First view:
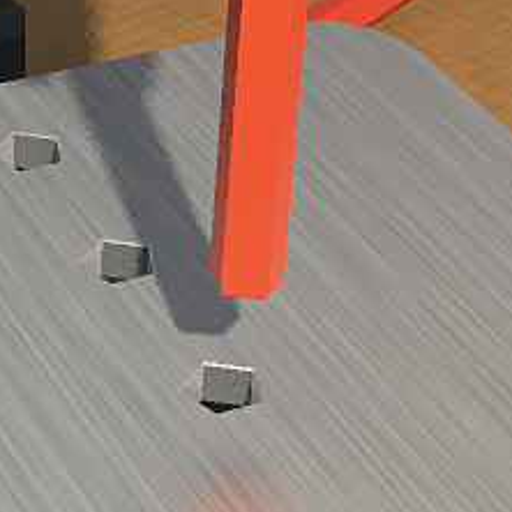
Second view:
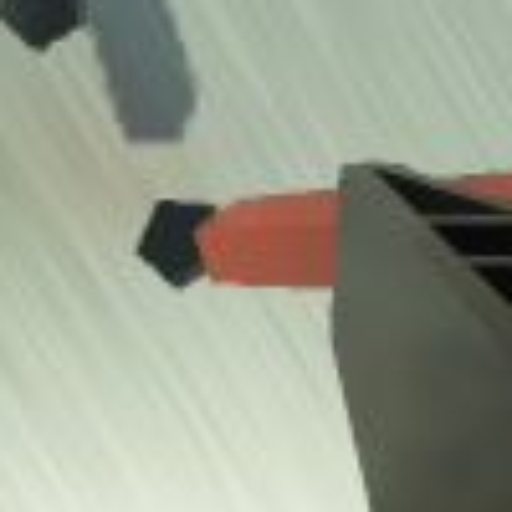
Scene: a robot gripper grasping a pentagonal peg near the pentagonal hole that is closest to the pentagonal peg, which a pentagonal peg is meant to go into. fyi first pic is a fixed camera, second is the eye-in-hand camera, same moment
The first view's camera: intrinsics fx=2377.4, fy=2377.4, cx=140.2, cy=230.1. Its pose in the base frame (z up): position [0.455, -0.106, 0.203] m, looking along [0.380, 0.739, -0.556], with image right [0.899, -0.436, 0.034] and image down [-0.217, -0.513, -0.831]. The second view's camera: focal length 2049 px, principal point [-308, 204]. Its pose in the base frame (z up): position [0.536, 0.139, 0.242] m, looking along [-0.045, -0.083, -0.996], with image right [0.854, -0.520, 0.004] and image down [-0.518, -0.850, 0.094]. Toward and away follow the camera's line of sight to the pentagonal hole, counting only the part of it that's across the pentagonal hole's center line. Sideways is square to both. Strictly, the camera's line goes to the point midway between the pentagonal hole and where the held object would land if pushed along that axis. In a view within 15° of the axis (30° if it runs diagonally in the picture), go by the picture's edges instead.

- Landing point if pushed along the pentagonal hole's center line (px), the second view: [200, 230]
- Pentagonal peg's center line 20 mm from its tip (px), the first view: [257, 130]

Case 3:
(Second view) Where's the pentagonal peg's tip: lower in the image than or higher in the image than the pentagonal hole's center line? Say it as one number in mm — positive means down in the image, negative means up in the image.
-1.8

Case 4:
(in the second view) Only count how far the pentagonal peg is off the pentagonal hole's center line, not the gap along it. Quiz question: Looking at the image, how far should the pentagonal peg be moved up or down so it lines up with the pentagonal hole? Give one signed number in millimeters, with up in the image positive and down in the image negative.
-1.8 mm
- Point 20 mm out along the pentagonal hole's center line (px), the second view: [234, 264]
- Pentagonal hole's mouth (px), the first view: [223, 386]
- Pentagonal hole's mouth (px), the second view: [183, 241]
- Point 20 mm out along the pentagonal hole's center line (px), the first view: [232, 249]

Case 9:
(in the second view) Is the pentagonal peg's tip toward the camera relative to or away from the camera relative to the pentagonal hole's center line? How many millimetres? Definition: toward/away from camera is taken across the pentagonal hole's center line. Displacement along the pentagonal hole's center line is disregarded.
Away, 1.1 mm

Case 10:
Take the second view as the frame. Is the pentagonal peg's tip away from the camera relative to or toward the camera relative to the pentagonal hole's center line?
Away
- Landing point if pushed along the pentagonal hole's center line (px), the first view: [238, 382]

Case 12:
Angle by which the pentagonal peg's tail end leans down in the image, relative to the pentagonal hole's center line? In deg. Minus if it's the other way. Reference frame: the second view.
-6.3

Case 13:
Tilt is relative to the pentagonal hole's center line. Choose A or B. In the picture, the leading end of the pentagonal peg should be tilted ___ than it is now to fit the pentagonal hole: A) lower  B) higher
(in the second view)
B
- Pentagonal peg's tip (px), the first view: [245, 285]
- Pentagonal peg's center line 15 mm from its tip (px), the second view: [282, 244]
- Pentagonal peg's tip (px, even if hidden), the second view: [236, 245]

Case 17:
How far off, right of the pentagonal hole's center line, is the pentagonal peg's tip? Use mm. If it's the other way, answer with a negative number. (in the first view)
1.8

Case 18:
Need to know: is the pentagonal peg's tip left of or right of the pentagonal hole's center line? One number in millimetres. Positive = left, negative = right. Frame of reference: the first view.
-1.8

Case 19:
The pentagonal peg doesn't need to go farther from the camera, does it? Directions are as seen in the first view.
No, it doesn't.

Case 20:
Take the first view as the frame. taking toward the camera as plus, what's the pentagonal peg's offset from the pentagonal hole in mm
-1.1 mm
